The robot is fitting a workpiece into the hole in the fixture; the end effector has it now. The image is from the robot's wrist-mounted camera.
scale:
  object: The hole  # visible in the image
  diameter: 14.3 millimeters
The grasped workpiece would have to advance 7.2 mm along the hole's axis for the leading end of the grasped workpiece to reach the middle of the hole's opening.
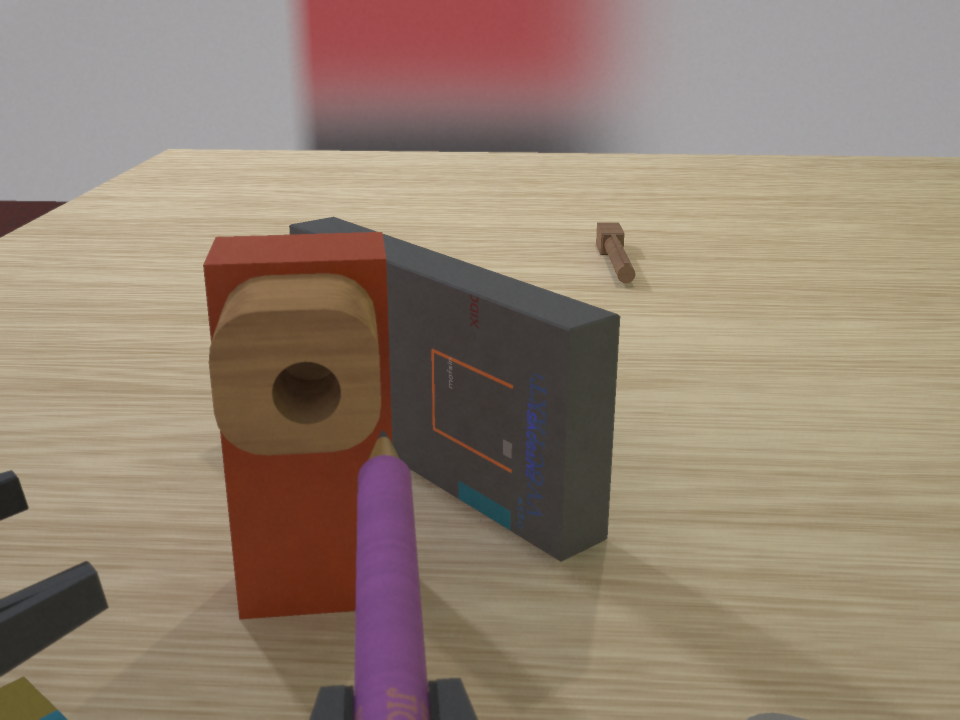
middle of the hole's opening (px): (306, 393)
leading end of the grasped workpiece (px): (383, 432)
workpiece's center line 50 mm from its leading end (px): (387, 576)
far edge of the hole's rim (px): (307, 424)
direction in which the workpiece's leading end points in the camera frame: [-0.10, -0.39, 0.92]
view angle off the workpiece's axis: 27°
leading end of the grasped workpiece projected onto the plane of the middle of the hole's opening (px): (381, 417)

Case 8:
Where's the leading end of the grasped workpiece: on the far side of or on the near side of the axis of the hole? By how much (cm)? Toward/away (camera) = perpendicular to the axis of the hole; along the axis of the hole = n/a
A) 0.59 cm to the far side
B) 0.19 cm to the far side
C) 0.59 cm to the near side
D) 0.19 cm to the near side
A

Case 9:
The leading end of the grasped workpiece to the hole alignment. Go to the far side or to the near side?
near side

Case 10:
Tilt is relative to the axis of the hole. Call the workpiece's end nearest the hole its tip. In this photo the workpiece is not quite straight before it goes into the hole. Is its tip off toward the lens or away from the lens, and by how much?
Toward the lens, 2°

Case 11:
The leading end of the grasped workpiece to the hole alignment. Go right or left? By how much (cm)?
left, 1.57 cm

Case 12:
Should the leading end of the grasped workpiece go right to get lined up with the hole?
no
